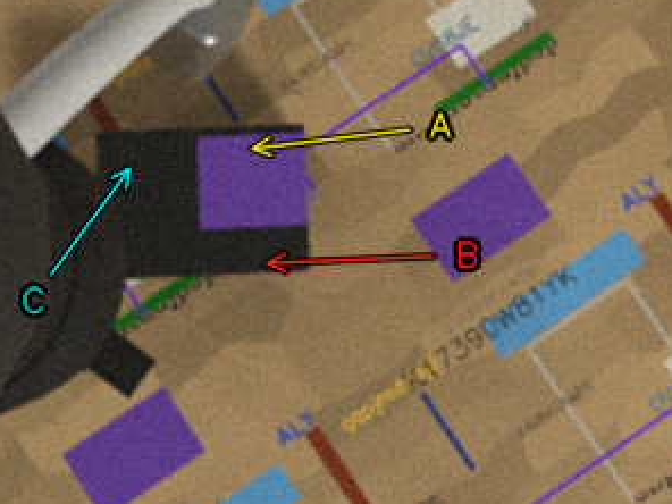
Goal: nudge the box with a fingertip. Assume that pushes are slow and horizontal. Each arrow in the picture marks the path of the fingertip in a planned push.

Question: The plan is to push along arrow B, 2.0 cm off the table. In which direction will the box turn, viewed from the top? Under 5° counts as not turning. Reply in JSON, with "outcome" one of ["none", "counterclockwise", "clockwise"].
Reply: {"outcome": "clockwise"}
